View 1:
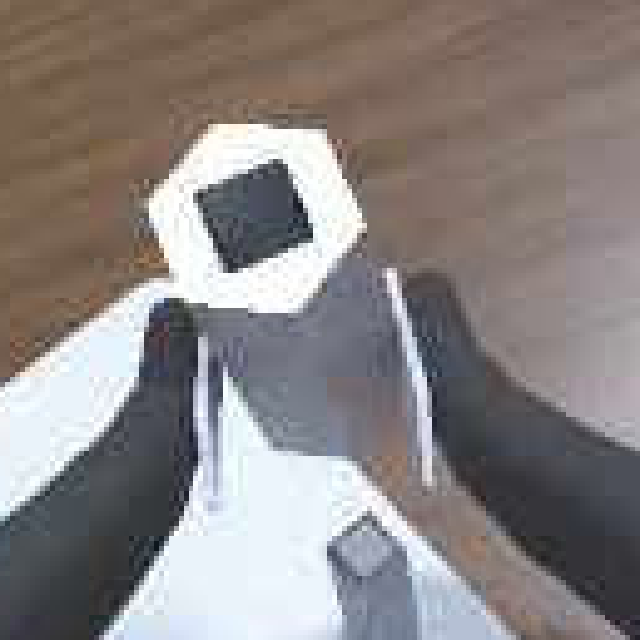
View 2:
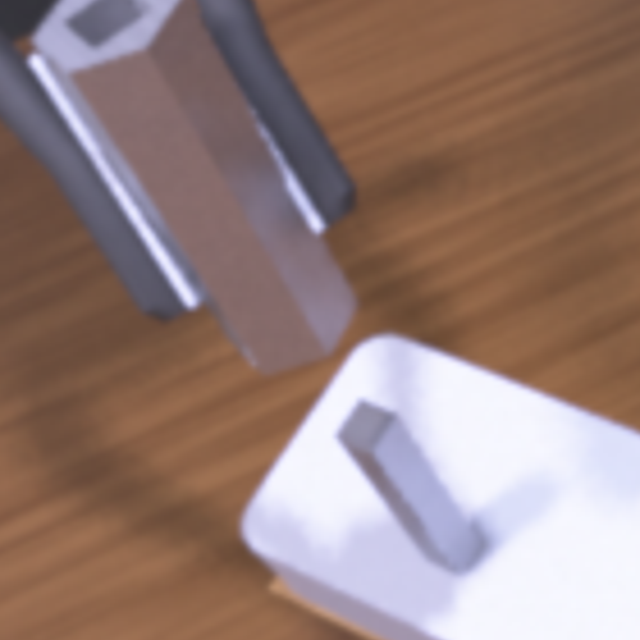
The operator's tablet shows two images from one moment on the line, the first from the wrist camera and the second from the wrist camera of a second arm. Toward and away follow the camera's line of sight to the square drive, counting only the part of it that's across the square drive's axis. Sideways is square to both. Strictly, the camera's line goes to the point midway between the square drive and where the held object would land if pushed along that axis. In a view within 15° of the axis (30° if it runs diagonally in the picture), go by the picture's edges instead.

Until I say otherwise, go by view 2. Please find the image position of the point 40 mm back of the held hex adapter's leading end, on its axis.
(117, 31)

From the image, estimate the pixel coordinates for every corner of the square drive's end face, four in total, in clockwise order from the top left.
(357, 398), (390, 412), (367, 445), (335, 431)

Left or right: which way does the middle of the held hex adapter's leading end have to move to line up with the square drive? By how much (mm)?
left, 0.1 mm

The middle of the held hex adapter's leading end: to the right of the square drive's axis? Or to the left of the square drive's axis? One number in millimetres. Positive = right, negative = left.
0.1

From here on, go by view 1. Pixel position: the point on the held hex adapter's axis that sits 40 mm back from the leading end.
(258, 225)

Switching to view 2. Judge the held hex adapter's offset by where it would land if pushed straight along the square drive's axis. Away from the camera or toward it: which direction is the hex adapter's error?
Toward the camera.

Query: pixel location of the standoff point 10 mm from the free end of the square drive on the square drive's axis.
(332, 379)

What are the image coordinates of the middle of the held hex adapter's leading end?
(295, 325)

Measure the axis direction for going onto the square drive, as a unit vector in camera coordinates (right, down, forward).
[0.22, 0.41, 0.89]

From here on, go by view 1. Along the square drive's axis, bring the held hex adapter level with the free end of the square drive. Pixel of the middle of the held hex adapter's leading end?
(349, 496)

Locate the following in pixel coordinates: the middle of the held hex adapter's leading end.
(325, 387)

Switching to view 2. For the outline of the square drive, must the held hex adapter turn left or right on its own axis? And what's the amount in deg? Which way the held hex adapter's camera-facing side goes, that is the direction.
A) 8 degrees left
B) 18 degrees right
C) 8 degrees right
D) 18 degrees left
B

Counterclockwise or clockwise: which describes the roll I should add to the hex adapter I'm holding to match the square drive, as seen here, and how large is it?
Counterclockwise, 18°.

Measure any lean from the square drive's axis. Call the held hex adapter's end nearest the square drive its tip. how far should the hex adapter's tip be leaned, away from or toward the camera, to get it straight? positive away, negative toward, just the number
+7°

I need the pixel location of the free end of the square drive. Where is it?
(362, 421)

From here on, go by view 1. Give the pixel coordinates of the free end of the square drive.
(364, 547)

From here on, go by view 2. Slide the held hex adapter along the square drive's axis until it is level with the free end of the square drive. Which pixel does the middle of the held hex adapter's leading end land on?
(385, 452)

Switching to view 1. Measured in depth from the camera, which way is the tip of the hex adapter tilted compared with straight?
Away from the camera

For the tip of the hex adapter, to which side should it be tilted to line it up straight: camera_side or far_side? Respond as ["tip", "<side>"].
["tip", "camera_side"]
